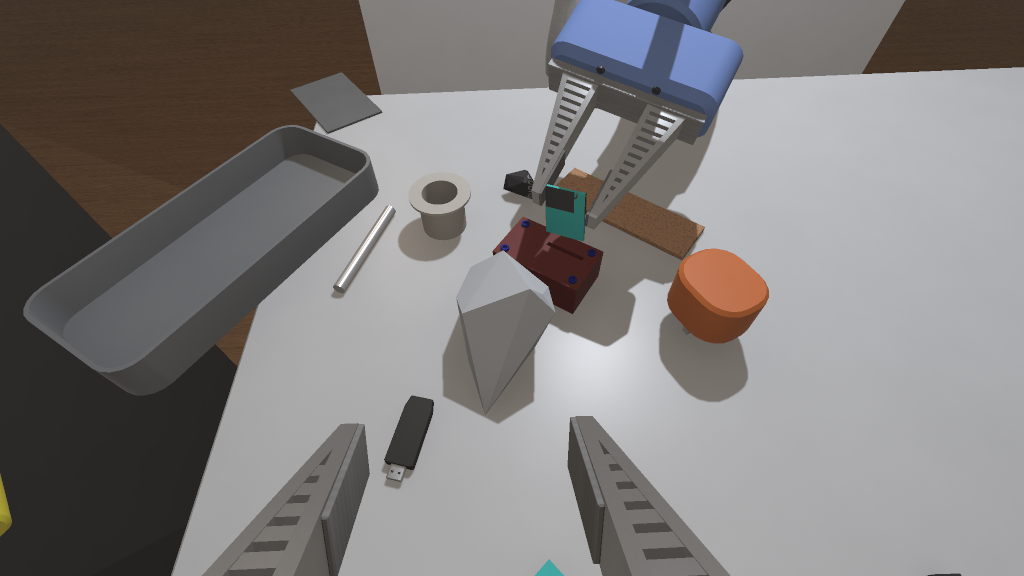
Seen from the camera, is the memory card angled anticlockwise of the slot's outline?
Yes
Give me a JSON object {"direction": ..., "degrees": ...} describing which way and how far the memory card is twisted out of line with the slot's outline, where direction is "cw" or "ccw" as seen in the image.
{"direction": "ccw", "degrees": 3.9}
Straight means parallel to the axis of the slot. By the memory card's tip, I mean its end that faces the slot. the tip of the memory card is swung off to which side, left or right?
right
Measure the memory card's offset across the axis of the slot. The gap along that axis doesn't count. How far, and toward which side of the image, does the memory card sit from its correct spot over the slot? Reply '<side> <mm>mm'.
left 1.1mm
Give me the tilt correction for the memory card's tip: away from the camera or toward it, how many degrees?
Away from the camera, 7.9°
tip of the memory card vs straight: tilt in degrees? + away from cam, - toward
-7.9°
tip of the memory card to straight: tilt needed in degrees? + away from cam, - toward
+7.9°
